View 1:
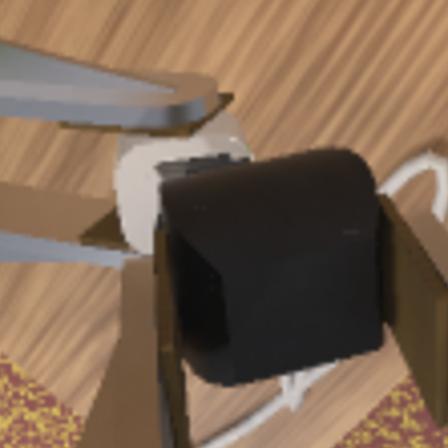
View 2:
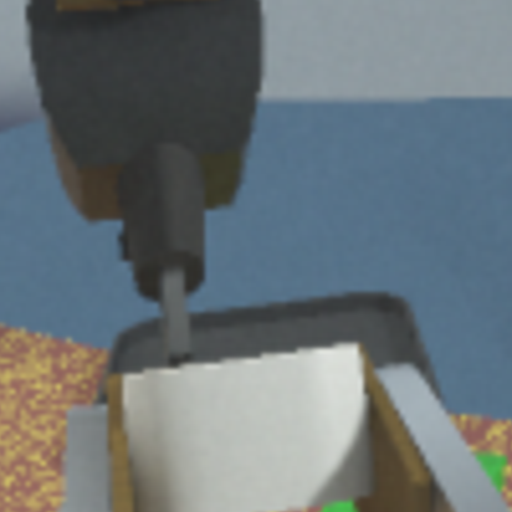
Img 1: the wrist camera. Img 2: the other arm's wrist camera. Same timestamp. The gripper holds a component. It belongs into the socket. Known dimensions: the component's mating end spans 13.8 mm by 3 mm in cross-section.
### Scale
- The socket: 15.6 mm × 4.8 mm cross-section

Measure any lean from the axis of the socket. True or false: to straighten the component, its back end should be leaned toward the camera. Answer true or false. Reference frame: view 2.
true
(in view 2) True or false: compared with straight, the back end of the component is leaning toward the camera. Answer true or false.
false
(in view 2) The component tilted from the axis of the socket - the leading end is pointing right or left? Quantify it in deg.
0°
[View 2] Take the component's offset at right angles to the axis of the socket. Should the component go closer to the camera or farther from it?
Closer
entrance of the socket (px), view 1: [194, 169]
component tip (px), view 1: [218, 169]
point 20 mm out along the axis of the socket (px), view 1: [201, 210]
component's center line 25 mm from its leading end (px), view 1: [247, 219]
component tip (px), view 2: [179, 363]
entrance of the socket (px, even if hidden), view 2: [181, 373]
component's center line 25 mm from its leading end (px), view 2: [158, 181]
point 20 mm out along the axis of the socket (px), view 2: [163, 217]
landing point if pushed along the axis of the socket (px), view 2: [180, 375]
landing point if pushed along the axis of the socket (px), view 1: [217, 166]
